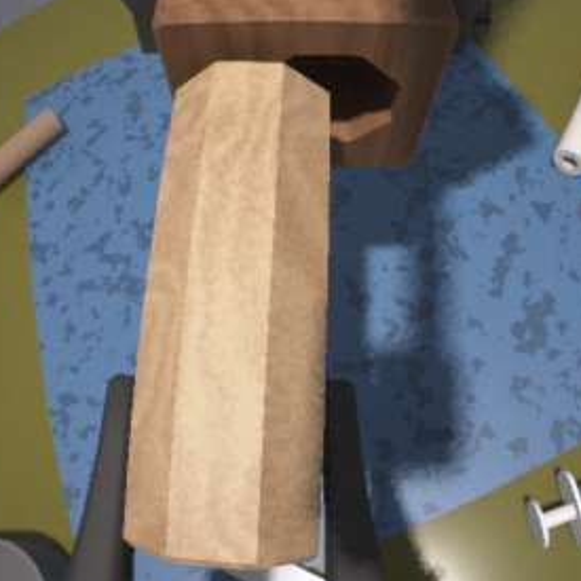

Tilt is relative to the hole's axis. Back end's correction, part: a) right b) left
a

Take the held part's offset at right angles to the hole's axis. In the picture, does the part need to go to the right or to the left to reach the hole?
It needs to go to the right.

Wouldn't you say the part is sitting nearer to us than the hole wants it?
Yes

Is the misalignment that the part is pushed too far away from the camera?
No
